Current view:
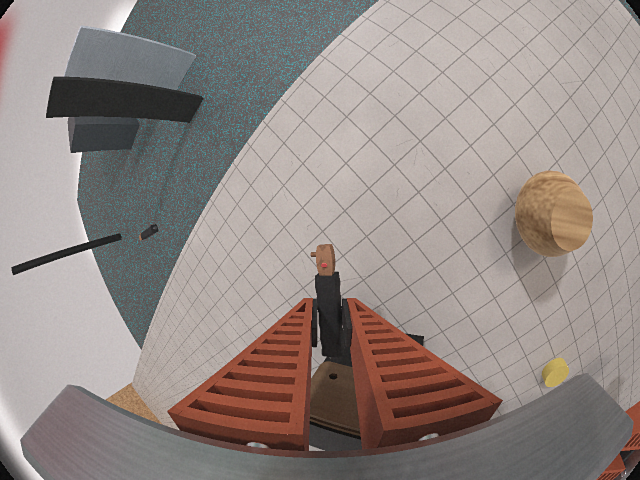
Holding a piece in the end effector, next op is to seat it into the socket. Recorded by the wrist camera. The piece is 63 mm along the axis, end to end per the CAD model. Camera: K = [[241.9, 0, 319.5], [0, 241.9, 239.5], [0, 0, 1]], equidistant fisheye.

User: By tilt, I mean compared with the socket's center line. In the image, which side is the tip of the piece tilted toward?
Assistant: Right

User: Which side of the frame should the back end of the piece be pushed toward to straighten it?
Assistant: Right

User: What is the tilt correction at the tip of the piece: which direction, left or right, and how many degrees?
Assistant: Left, 6°

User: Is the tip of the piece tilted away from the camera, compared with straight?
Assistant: No

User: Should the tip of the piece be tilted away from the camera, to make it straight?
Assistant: Yes

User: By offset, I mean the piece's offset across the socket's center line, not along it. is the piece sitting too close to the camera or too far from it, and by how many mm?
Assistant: too far from the camera, 1.7 mm

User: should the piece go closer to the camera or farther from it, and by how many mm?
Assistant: closer to the camera, 1.7 mm
